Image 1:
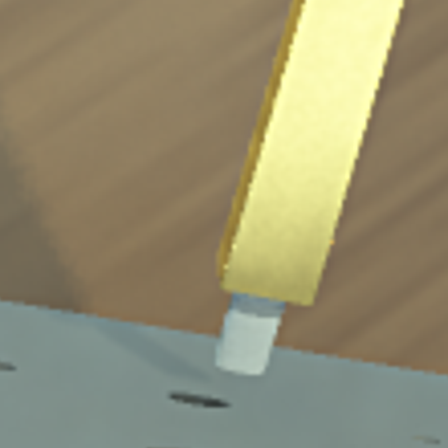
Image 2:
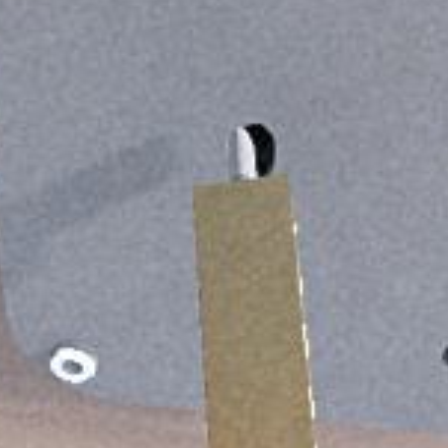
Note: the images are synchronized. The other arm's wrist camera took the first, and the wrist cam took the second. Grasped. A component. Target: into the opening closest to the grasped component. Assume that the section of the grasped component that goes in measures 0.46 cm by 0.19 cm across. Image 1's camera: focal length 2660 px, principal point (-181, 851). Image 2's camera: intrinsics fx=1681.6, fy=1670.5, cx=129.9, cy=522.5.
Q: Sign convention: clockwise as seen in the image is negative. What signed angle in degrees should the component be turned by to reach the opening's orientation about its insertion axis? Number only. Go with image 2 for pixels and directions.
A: -6.7
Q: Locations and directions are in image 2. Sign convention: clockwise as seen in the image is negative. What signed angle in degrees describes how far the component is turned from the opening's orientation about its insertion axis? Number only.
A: 6.7
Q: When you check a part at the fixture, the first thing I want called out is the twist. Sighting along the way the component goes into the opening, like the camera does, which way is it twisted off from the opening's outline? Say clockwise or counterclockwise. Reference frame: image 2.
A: counterclockwise
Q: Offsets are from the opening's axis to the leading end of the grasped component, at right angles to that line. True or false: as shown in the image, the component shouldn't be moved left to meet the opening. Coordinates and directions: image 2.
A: True
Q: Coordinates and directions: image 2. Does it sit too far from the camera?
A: No.
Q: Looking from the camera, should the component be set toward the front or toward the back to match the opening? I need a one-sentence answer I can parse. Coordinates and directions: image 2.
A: It should be set toward the back.
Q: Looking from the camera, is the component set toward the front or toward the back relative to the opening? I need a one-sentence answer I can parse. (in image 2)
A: It is set toward the front.
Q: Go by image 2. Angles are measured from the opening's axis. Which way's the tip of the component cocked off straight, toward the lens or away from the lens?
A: Away
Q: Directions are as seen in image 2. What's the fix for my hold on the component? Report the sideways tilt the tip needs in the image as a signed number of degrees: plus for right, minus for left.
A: 9.9°
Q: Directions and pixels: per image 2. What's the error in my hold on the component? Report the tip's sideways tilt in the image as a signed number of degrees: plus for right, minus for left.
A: -9.9°
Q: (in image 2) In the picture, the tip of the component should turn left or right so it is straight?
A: right
